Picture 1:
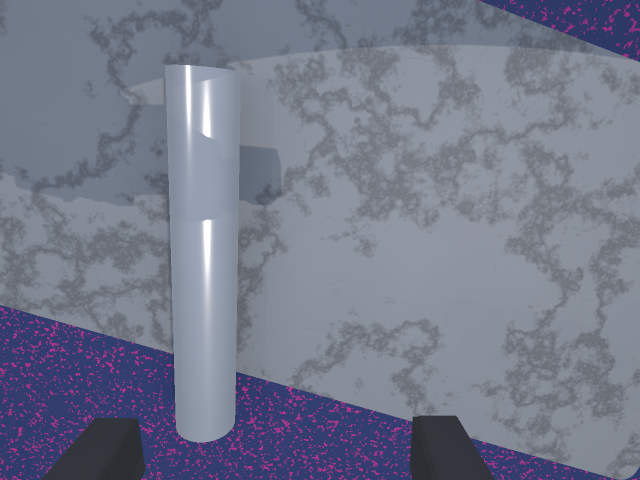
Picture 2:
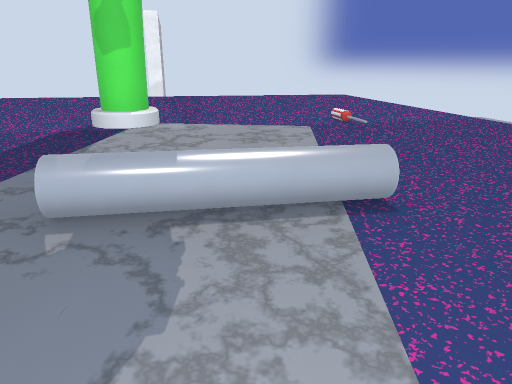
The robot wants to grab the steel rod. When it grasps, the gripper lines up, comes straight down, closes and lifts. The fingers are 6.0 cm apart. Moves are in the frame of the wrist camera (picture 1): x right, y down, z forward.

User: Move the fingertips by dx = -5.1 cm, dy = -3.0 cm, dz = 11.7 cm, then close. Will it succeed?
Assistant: No

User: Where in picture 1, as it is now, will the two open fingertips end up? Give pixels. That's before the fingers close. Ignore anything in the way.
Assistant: [137, 272] and [258, 271]

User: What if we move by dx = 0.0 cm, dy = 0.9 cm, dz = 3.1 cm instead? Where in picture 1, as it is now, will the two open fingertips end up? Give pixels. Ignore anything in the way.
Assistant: [185, 426] and [388, 424]

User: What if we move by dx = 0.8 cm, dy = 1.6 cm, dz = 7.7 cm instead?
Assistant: [240, 392] and [389, 391]

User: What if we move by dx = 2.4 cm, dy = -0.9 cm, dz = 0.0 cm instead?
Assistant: [248, 405] and [516, 403]
